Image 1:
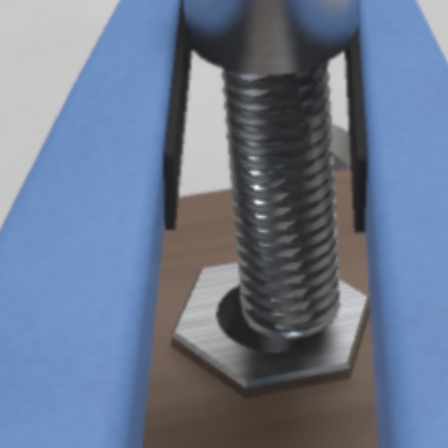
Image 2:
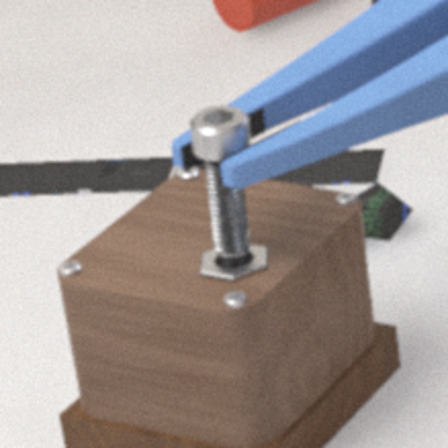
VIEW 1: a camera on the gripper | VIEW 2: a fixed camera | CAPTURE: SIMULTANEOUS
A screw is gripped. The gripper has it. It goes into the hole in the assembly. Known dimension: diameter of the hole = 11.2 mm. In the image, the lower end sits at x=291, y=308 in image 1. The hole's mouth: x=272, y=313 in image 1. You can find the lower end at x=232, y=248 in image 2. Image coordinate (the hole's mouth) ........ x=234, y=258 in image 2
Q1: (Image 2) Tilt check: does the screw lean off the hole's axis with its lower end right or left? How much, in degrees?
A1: 2° left
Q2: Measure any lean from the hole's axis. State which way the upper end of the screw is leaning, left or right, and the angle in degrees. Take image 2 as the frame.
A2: Right, 2 degrees
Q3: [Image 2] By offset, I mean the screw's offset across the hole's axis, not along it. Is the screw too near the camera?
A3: No
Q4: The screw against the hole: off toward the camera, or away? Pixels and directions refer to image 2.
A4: away
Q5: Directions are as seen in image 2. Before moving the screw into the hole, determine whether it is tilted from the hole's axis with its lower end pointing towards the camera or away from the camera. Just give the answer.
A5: Away
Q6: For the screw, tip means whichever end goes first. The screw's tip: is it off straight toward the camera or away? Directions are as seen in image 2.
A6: Away, by 3°.
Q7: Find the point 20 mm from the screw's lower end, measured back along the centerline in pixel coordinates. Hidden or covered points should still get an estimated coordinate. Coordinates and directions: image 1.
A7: x=279, y=137
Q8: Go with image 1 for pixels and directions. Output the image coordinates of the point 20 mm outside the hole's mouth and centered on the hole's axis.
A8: x=274, y=146
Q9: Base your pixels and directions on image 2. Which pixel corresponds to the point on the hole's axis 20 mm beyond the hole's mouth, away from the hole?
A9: x=224, y=193
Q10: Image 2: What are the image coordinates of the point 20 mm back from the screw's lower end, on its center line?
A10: x=225, y=184
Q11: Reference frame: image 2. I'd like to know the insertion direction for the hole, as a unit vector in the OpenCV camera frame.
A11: [0.08, 0.89, 0.45]
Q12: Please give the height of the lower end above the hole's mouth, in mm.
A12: 2
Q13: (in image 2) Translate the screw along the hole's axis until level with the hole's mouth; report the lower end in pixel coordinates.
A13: x=233, y=254
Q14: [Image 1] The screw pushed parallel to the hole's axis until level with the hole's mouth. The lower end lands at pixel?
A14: x=290, y=324
